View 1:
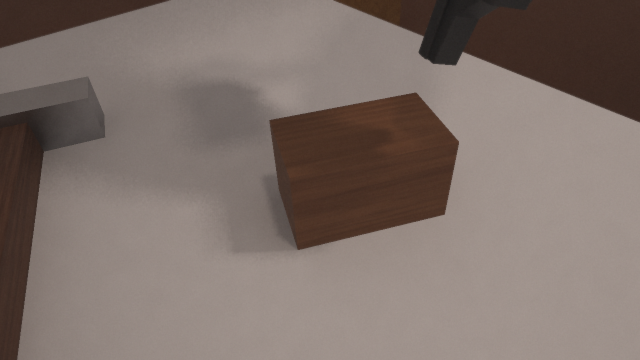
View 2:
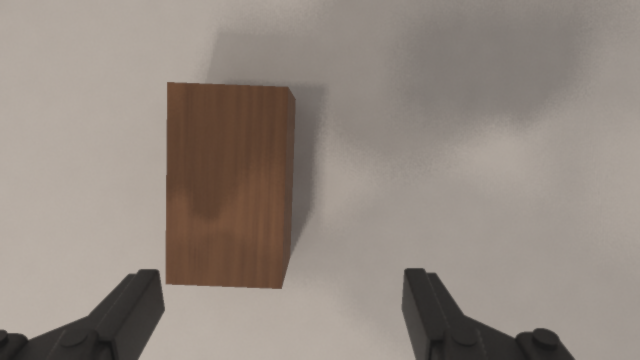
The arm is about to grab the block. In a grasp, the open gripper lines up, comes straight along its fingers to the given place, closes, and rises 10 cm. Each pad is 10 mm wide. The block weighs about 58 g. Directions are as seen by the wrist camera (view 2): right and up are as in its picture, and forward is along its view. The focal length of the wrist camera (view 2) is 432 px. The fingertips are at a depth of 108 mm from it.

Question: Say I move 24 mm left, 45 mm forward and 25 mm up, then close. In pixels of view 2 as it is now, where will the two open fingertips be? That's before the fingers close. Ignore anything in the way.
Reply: [142, 186] and [311, 185]

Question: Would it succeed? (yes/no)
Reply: yes
